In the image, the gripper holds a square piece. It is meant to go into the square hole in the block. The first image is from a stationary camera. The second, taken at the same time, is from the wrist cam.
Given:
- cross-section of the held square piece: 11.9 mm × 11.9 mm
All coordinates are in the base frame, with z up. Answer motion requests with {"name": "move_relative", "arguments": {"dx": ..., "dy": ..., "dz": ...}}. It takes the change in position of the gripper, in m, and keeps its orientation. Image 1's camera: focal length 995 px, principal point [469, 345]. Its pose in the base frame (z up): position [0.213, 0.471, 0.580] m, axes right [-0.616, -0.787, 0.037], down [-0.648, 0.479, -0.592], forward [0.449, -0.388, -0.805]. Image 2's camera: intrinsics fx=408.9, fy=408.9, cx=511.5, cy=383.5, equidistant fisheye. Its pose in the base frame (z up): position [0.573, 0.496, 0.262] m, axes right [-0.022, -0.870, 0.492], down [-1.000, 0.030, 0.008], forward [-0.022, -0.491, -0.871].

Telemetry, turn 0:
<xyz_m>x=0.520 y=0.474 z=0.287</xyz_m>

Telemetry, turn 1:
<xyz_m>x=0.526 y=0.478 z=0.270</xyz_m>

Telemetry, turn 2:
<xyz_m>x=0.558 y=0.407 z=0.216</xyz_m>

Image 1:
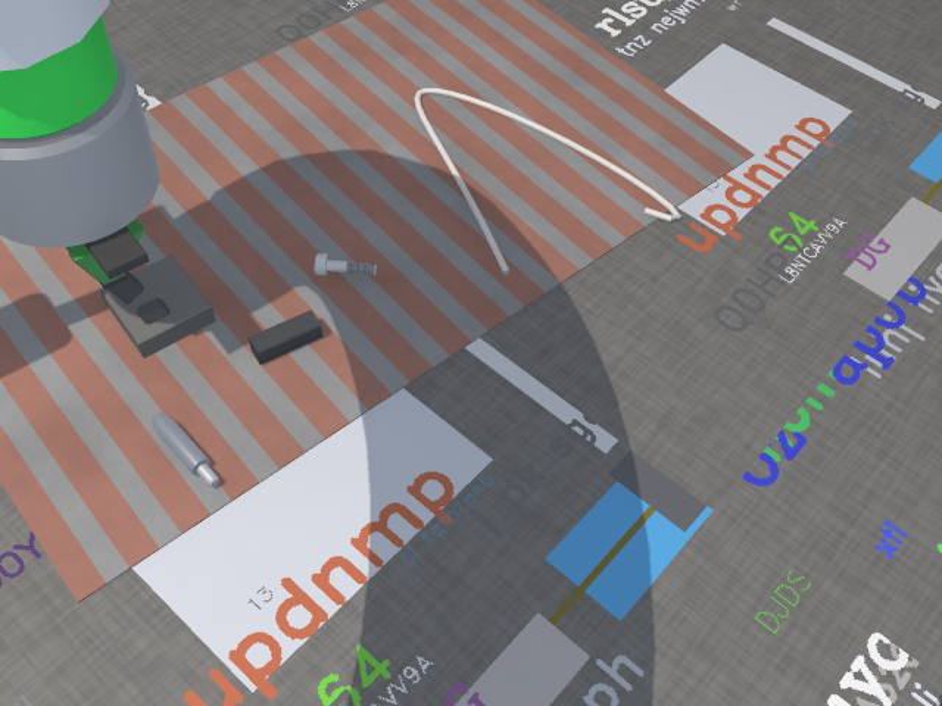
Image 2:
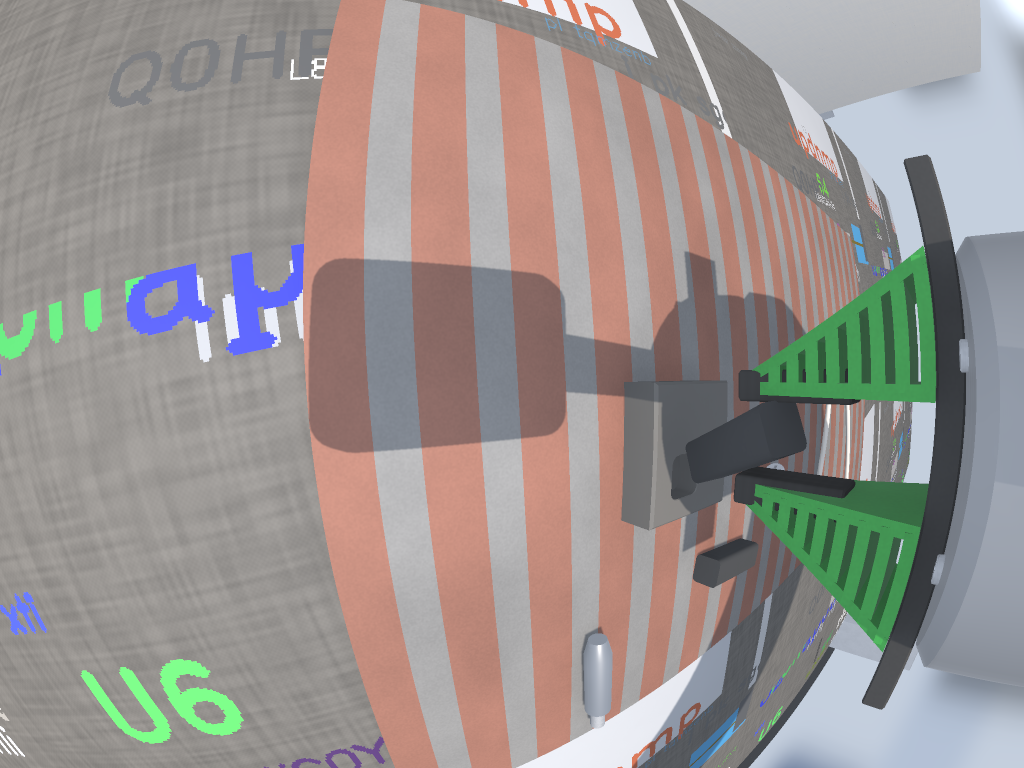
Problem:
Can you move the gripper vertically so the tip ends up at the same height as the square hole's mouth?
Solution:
{"name": "move_relative", "arguments": {"dx": 0.000, "dy": 0.000, "dz": -0.010}}
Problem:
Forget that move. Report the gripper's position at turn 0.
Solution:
x=0.520 y=0.474 z=0.287
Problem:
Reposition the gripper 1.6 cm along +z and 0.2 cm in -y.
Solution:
{"name": "move_relative", "arguments": {"dx": 0.000, "dy": -0.002, "dz": 0.016}}
